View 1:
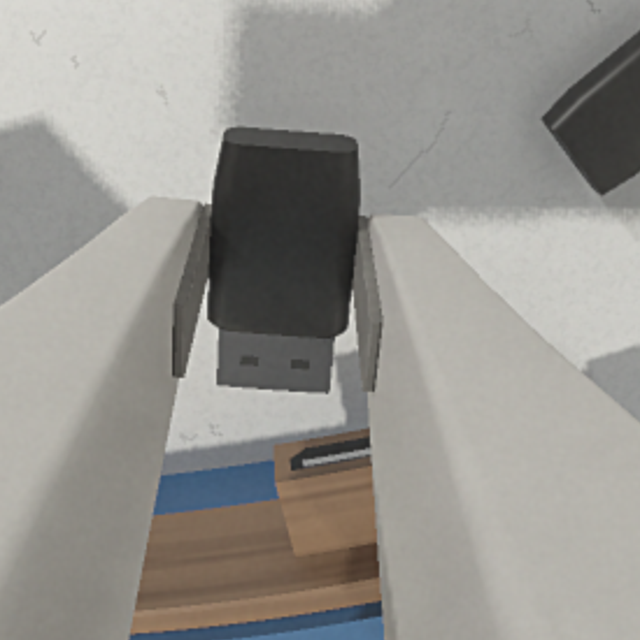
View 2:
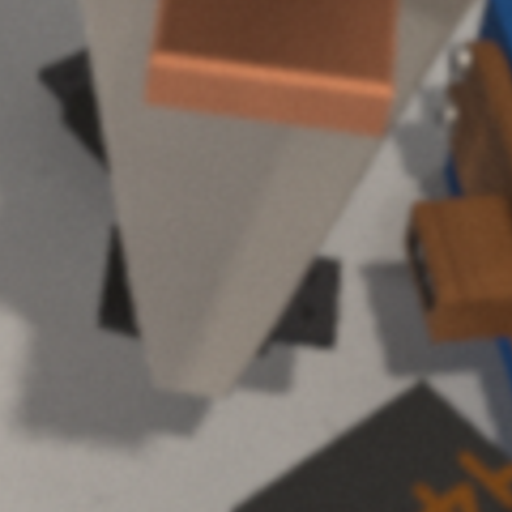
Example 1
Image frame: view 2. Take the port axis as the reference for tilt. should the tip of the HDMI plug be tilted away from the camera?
yes
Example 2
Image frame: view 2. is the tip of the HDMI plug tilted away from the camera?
no
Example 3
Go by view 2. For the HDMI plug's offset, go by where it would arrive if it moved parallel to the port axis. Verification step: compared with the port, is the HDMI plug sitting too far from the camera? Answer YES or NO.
NO
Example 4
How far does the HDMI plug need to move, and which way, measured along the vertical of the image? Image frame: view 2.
4 mm toward the top
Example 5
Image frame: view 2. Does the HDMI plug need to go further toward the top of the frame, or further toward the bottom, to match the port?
Further toward the top
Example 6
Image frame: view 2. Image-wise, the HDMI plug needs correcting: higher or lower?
Higher
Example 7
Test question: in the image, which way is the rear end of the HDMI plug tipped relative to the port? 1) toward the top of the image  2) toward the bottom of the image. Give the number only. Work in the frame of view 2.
1
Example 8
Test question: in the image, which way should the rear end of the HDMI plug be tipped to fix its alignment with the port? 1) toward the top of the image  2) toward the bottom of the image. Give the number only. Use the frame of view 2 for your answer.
2
